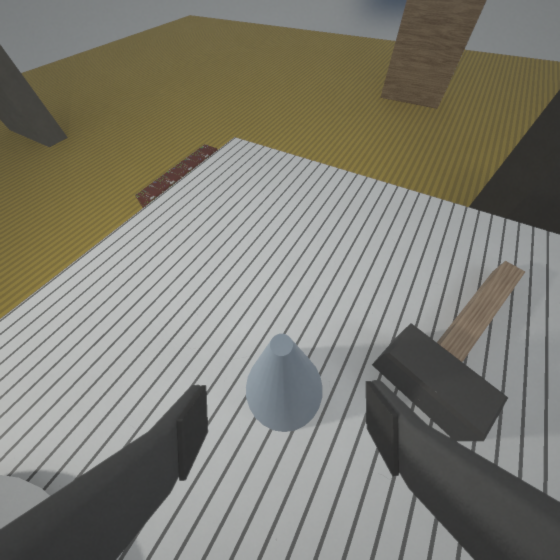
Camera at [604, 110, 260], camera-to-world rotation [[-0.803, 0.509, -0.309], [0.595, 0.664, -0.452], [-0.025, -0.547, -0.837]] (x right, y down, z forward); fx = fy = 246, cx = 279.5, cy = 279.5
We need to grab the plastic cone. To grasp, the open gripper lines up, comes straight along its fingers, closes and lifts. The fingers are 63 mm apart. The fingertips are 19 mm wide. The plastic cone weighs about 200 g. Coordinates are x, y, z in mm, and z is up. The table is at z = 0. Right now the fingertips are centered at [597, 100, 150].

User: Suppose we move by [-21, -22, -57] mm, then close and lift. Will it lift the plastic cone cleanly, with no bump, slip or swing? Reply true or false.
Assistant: true
